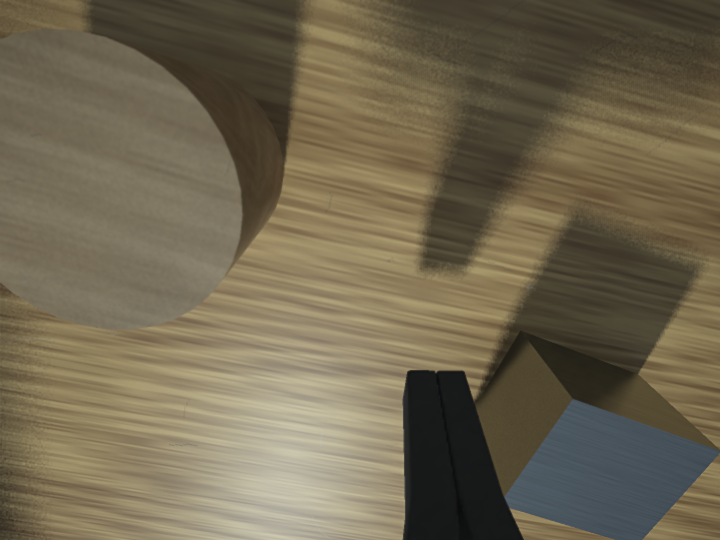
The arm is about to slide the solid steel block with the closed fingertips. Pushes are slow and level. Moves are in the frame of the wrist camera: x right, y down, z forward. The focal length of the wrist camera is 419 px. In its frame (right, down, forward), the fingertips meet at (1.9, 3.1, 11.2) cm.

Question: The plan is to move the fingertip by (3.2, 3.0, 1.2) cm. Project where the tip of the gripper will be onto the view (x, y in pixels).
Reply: (535, 475)

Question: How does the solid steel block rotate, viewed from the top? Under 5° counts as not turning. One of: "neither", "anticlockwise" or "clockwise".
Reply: anticlockwise
